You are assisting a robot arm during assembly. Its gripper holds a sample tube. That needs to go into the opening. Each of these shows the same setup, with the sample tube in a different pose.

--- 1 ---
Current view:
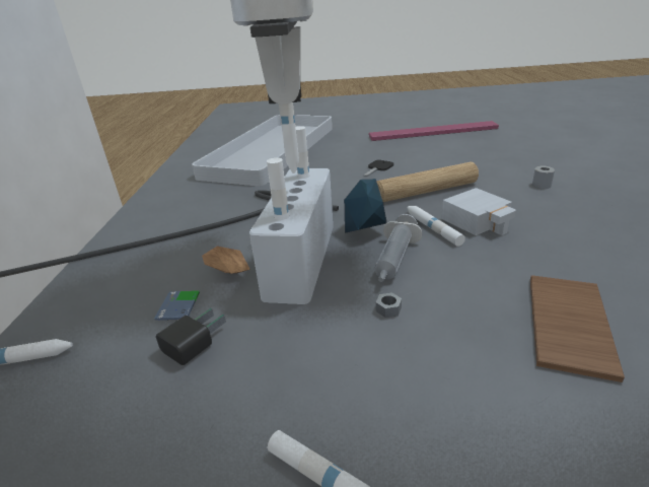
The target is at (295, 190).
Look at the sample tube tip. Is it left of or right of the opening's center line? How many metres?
0.0000 m
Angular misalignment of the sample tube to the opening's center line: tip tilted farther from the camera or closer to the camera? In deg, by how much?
closer, 9 deg
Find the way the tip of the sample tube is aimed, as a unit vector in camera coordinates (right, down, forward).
[0.09, 0.93, 0.37]

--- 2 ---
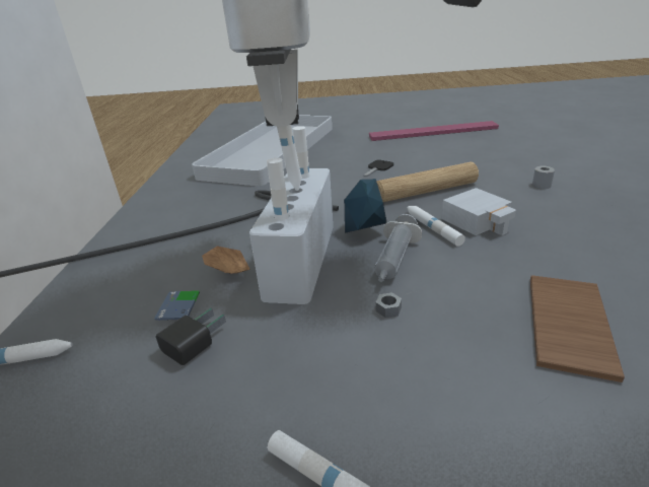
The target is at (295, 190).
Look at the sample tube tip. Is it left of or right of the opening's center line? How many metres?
right, 0.0014 m
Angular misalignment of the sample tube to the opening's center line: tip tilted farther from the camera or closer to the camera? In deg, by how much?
closer, 2 deg
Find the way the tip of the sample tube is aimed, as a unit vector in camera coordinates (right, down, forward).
[0.17, 0.86, 0.48]

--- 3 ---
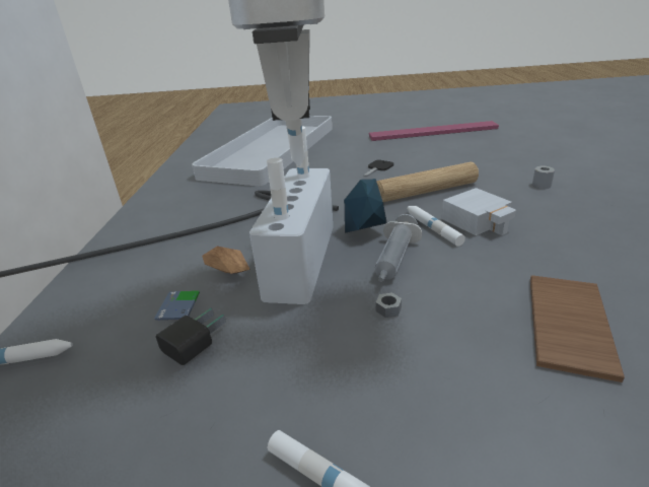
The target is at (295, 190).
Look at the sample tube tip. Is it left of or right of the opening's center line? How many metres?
right, 0.0047 m
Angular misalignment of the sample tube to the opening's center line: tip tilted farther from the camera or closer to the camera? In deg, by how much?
farther, 32 deg
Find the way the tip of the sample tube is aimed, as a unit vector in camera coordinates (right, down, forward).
[0.03, 0.47, 0.88]

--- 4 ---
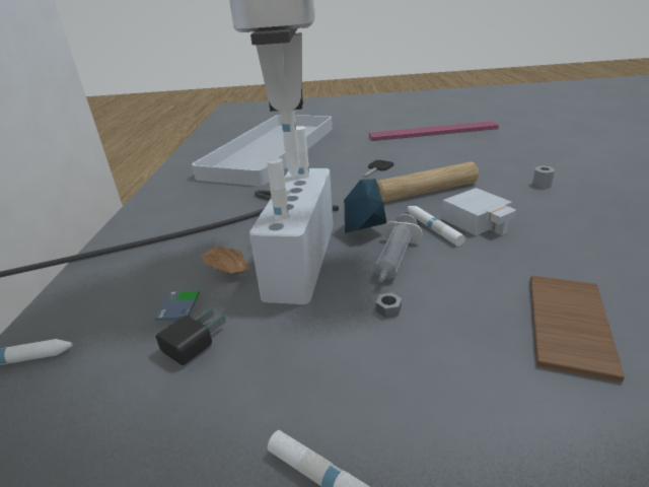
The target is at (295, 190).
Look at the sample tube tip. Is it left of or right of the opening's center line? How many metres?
0.0000 m
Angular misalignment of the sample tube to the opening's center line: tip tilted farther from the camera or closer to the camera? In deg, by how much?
0 deg
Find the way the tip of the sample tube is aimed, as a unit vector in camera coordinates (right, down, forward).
[0.07, 0.86, 0.50]

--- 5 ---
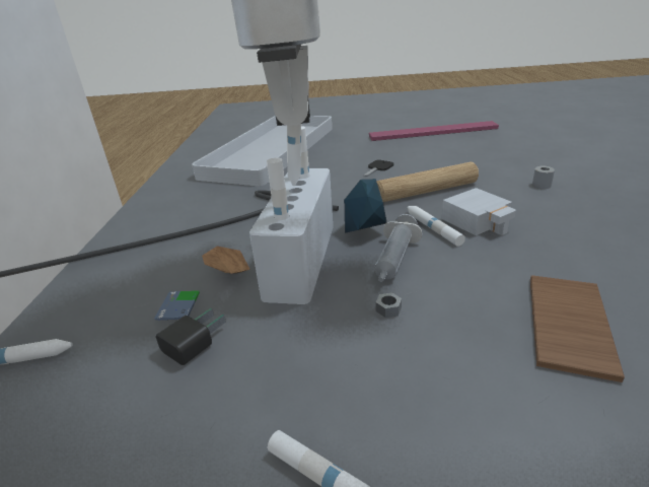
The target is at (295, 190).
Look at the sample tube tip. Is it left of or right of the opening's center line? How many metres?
left, 0.0010 m
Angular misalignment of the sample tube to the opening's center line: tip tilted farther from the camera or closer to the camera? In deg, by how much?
farther, 9 deg
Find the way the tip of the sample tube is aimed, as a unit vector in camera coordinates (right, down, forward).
[-0.05, 0.78, 0.63]

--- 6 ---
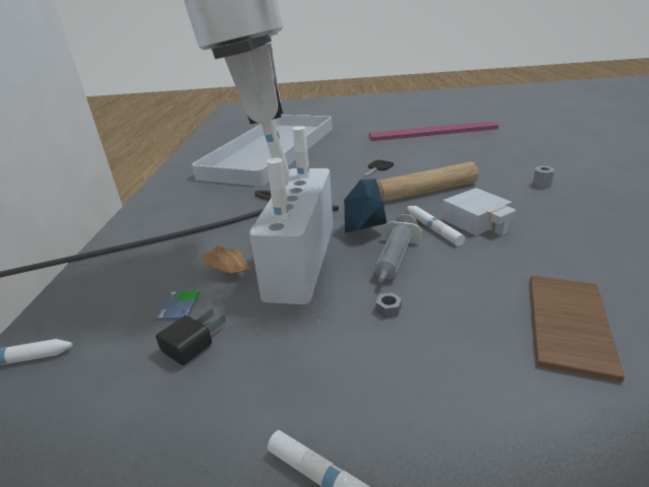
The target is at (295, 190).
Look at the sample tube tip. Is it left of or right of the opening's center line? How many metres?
left, 0.0071 m
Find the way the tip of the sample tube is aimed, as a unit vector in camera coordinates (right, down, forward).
[0.22, 0.84, 0.50]

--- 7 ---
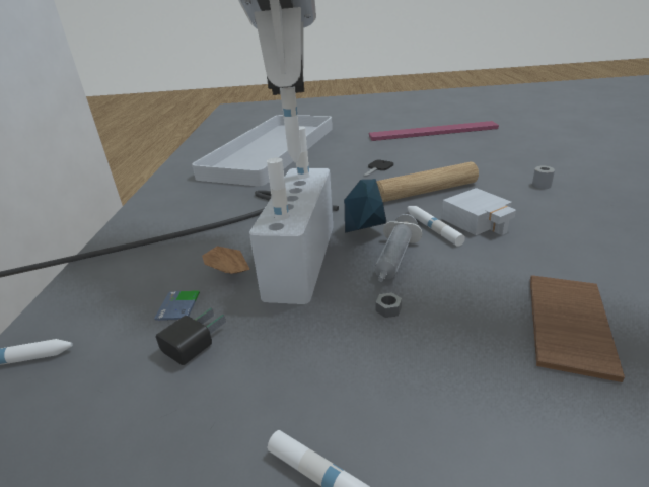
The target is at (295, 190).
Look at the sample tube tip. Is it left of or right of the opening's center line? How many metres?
right, 0.0024 m
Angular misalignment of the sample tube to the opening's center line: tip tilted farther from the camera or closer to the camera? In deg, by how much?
farther, 5 deg
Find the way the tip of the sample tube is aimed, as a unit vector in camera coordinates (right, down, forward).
[0.07, 0.81, 0.58]

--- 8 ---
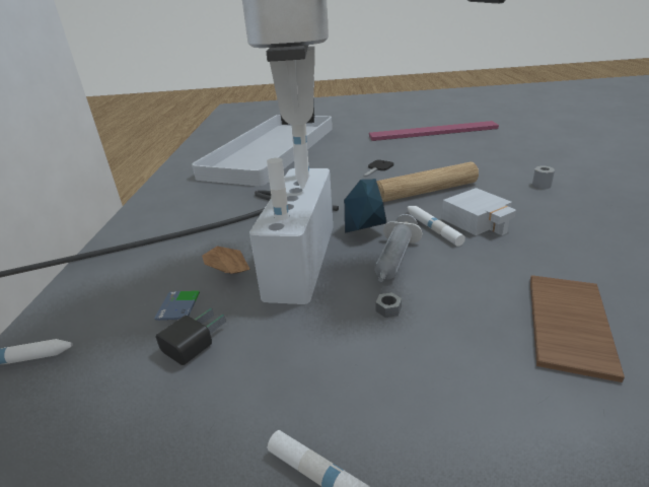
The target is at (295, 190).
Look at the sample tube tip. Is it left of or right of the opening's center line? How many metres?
right, 0.0059 m
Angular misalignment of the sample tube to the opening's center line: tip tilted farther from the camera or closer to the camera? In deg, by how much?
farther, 4 deg
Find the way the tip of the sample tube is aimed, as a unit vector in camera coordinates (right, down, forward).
[0.03, 0.83, 0.56]
